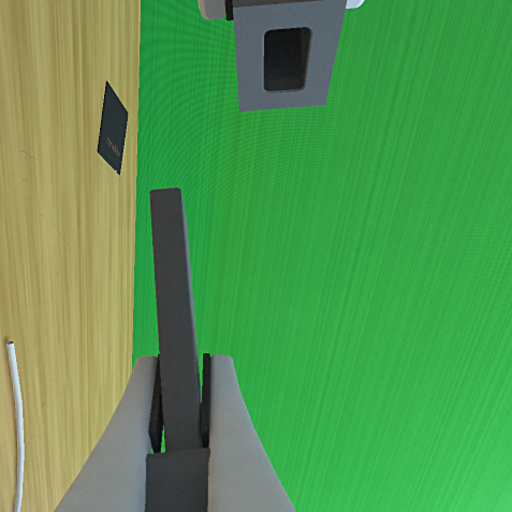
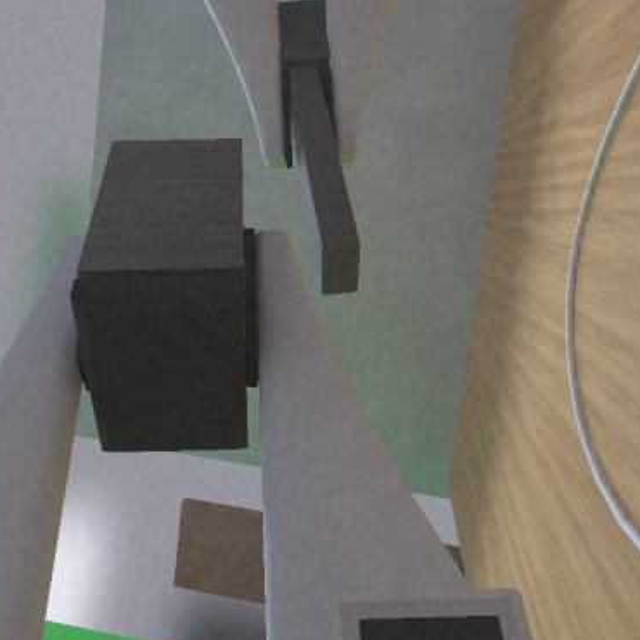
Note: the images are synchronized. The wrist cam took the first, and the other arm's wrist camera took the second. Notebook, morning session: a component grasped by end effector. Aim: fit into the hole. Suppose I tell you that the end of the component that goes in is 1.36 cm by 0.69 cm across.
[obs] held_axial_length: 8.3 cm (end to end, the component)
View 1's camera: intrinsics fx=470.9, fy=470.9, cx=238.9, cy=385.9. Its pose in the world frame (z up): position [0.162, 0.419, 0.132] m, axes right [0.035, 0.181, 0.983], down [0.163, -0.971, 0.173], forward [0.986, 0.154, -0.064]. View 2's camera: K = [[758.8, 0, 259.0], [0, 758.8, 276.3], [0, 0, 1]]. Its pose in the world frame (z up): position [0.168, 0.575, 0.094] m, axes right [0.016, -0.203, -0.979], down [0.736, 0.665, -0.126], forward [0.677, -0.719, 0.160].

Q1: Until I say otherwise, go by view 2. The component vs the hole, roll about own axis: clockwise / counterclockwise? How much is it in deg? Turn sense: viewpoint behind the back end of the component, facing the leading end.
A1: Clockwise, 3°
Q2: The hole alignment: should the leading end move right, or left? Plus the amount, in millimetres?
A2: Left, 25.0 mm
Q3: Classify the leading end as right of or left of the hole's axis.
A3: Right
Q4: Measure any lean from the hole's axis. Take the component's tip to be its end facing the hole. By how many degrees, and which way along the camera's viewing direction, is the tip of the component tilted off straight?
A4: 10° away from the camera
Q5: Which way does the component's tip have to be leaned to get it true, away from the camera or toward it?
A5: Toward
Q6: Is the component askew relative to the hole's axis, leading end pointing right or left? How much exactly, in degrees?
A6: Right, 3°
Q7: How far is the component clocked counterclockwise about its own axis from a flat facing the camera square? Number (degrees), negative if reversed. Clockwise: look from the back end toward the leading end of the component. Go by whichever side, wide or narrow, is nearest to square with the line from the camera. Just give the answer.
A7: 9
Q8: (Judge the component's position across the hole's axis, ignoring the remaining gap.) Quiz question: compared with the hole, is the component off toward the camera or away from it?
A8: Away from it
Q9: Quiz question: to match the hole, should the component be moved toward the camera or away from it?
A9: Toward it
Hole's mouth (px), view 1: (285, 63)
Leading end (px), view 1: (169, 205)
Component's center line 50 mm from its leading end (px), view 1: (184, 419)
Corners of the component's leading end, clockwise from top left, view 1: (153, 189), (177, 187), (183, 220), (161, 222)
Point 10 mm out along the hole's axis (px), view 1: (288, 115)
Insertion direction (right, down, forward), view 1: [-0.05, -1.00, 0.08]
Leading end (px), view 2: (341, 272)
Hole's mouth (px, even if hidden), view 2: (183, 214)
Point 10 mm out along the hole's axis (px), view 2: (187, 180)
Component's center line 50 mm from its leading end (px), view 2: (306, 110)
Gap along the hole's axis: 14.3 mm
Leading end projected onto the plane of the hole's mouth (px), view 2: (350, 324)
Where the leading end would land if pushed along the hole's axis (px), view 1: (166, 145)
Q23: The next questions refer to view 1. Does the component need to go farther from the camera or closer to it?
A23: Closer to the camera, by 23.7 mm.
